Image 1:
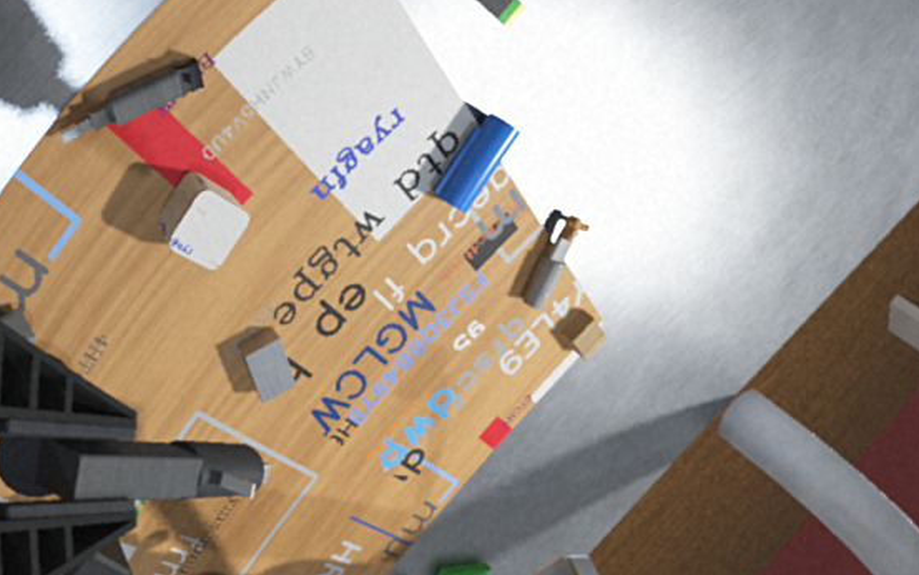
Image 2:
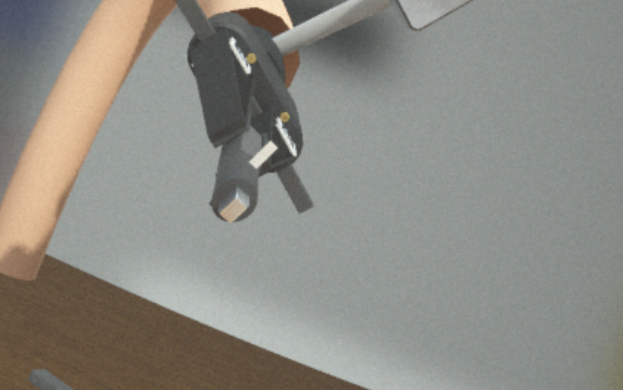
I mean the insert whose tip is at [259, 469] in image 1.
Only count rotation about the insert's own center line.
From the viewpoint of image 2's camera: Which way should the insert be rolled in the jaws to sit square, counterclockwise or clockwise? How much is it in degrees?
Clockwise, 17°
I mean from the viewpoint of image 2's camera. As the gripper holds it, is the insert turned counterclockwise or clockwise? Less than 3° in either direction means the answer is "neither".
Counterclockwise
